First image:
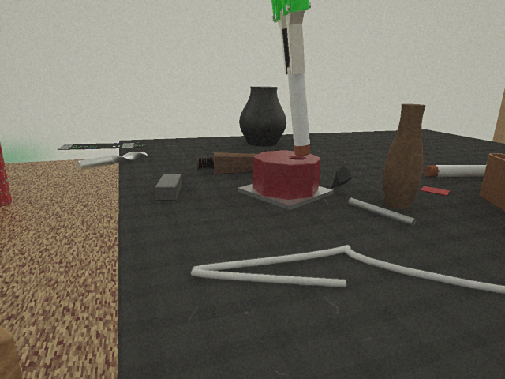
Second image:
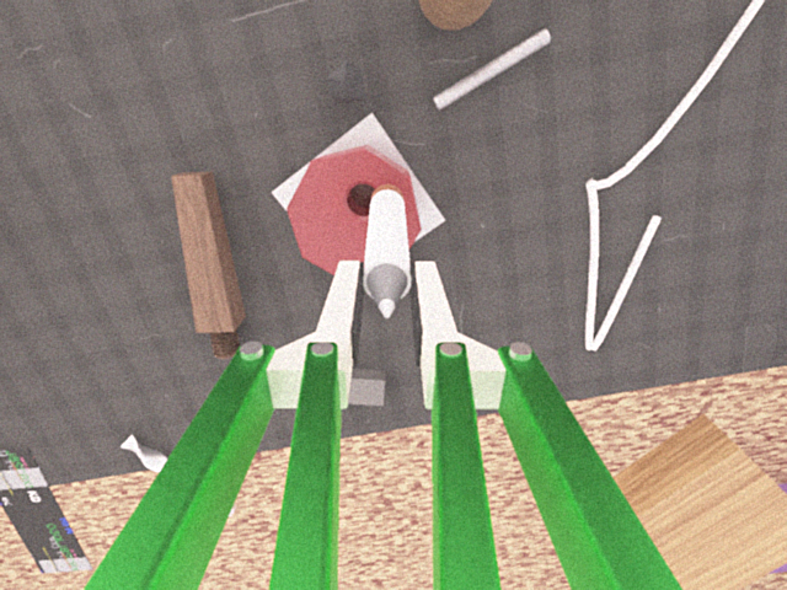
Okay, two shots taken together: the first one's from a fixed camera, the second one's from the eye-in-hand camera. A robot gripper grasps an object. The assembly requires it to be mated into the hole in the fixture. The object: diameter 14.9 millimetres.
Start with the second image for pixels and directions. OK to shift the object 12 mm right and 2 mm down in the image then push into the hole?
Not yet. That move goes the wrong way. Swing the object's tail end 9° up in the image, pivoting on its leading end. Shift the object 12 mm left and 2 mm down in the image. Then guide it straight in.
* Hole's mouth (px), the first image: [297, 157]
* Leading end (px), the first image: [302, 154]
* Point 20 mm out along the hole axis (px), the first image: [298, 137]
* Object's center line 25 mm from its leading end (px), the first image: [300, 128]
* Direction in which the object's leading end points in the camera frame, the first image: [0.13, 0.94, 0.33]
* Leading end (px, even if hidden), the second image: [387, 199]
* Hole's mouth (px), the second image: [363, 200]
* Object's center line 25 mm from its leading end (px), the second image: [387, 218]
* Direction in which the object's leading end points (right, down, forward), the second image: [-0.01, -0.51, 0.86]
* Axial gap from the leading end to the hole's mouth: 6 mm
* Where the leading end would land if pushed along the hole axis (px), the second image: [387, 197]
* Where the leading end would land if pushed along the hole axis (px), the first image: [302, 160]
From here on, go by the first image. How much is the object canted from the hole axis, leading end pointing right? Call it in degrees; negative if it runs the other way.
8
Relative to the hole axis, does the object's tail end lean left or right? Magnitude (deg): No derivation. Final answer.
8° left
